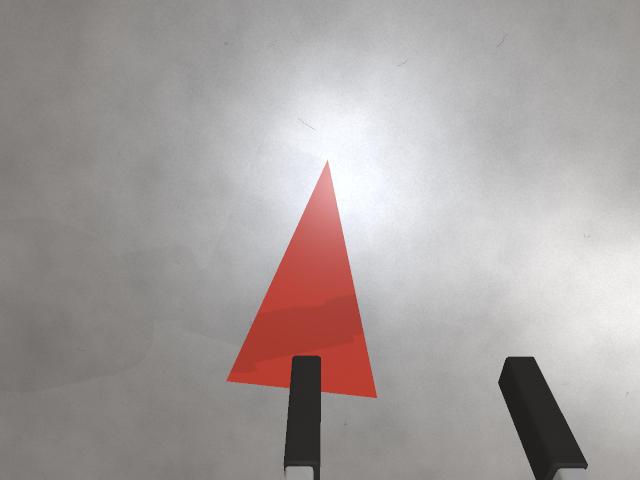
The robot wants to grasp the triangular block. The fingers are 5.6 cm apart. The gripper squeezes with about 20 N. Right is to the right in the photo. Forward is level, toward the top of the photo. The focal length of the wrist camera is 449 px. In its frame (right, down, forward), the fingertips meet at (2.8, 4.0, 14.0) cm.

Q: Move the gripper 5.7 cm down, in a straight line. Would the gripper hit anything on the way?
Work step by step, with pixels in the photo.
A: Path of the gripper's tip: (410, 369) to (386, 313)
Height above the table: 7.0 cm to 1.3 cm
After 3.3 cm, a finger hits the triangular block at (318, 343).
Answer: Yes

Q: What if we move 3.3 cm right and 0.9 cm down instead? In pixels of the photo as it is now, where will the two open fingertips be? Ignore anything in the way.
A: (419, 357) and (589, 358)

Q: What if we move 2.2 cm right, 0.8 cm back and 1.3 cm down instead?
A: (386, 374) and (550, 375)
